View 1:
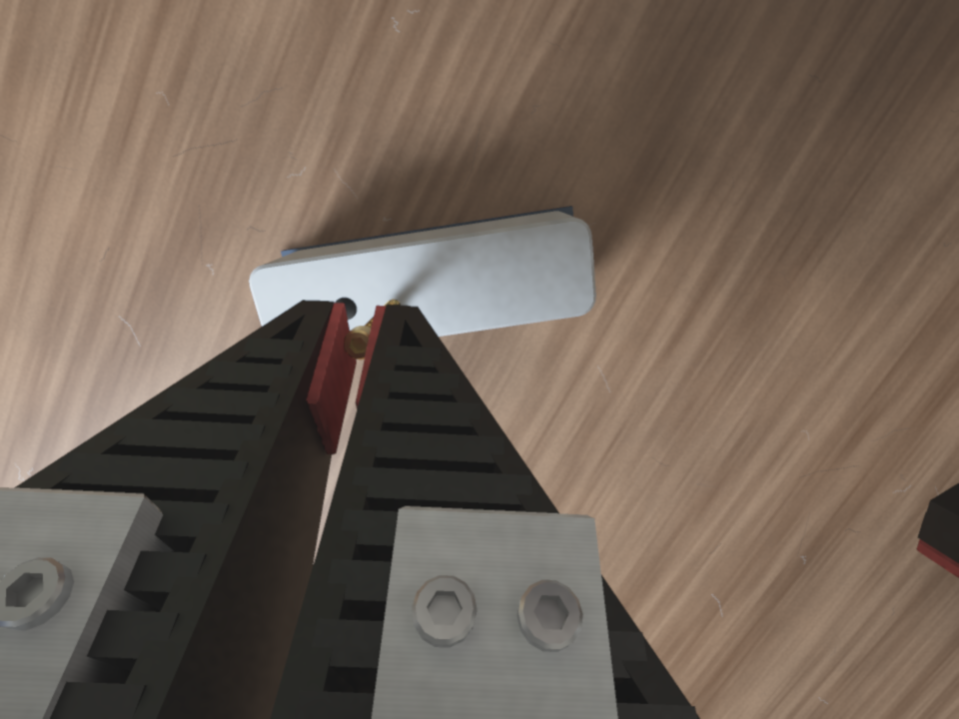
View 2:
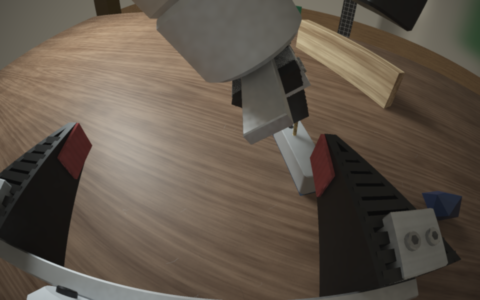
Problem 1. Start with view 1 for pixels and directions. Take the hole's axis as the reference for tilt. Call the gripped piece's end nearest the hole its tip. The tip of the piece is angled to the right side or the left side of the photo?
It is angled to the right side.
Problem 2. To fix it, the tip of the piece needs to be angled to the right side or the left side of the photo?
It needs to be angled to the left side.
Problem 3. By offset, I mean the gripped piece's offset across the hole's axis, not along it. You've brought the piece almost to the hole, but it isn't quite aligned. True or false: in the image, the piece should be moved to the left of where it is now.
True
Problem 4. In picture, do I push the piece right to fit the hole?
No
